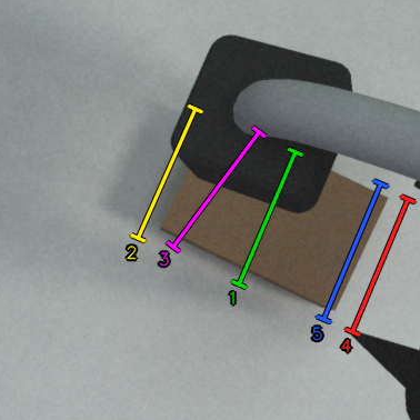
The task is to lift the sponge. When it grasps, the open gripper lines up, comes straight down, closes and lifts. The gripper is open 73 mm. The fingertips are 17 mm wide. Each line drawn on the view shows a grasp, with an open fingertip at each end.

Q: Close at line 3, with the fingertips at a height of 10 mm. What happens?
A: It's held firmly, and lifts cleanly.
